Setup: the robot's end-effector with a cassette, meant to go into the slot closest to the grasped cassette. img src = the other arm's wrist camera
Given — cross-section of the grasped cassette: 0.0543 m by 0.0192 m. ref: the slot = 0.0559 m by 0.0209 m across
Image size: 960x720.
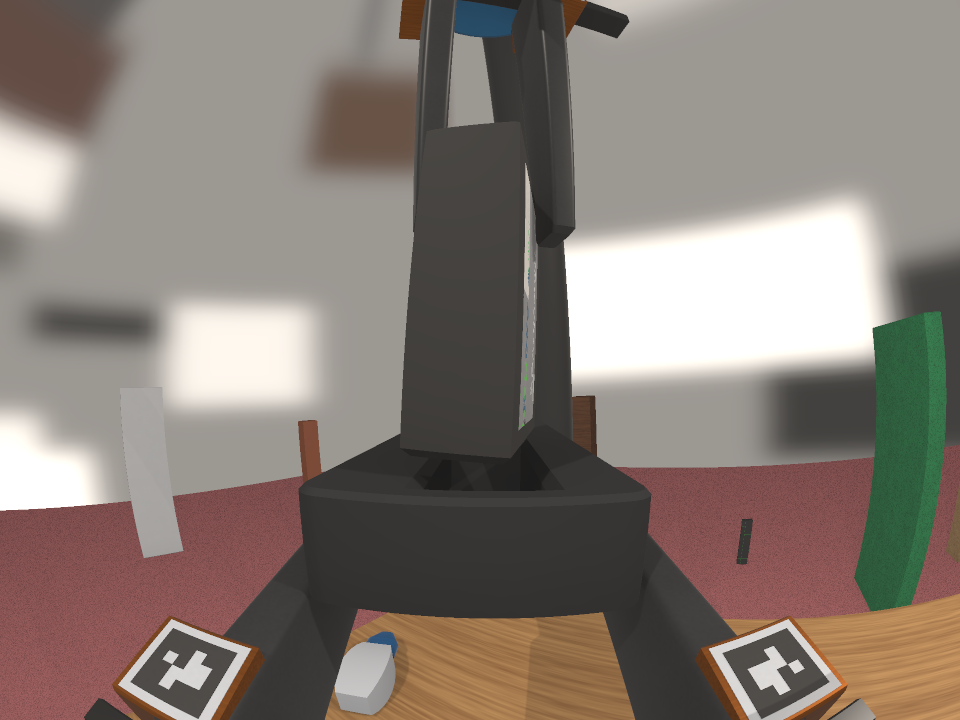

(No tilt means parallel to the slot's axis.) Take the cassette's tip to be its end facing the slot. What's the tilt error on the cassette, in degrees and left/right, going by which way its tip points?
2° left

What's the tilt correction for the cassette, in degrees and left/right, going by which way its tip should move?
2° right

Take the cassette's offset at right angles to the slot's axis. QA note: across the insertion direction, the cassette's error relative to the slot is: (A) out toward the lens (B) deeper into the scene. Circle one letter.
B

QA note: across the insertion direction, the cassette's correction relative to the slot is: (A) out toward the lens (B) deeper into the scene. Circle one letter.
A

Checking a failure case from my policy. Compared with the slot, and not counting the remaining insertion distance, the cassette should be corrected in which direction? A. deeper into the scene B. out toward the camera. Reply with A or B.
B
